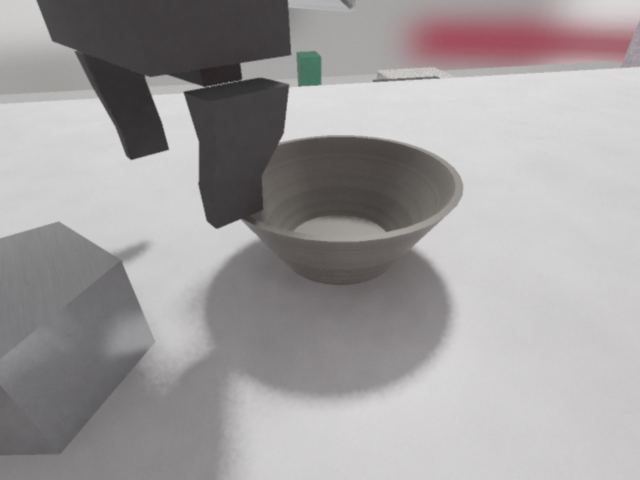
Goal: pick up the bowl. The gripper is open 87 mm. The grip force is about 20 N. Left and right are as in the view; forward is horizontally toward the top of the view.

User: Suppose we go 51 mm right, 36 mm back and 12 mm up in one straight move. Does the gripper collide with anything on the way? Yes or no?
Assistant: No
